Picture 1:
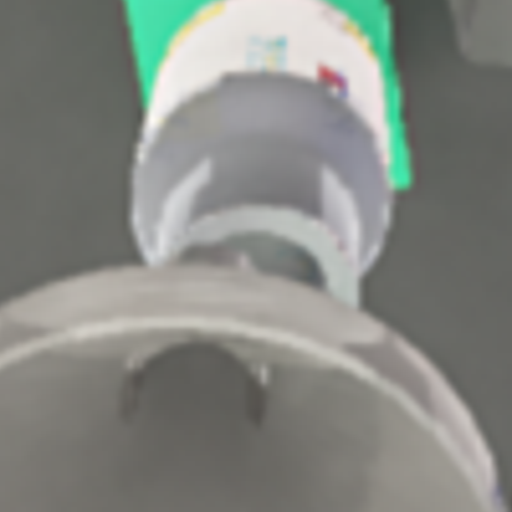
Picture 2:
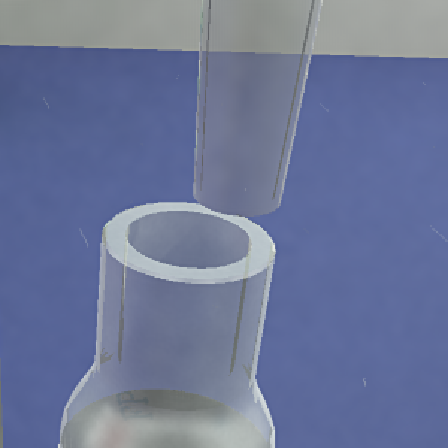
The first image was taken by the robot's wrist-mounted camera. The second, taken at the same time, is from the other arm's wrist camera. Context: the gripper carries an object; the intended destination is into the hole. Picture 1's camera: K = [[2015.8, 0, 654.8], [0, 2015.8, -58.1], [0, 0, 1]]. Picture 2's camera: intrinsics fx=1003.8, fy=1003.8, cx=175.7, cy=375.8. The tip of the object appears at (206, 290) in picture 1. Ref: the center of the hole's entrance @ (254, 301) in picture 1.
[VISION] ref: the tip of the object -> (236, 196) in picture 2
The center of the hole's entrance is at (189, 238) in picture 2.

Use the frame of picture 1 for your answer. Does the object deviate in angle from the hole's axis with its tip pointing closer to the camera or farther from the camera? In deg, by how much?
0°
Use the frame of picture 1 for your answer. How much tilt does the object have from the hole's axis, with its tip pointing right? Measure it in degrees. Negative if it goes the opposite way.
-1
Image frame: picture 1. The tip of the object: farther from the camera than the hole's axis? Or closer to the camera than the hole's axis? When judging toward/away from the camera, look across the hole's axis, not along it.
closer
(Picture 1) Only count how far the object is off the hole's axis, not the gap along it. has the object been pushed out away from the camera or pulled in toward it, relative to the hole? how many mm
pulled in toward the camera, 4 mm
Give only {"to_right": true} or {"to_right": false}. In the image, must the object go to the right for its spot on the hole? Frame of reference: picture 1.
{"to_right": true}
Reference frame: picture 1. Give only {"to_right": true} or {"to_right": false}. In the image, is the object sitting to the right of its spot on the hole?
{"to_right": false}
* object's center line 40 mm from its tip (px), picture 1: (185, 472)
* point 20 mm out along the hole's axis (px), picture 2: (205, 85)
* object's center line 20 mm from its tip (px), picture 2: (257, 28)
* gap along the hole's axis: 8 mm
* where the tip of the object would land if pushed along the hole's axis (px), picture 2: (228, 257)
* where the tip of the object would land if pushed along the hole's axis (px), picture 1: (210, 260)
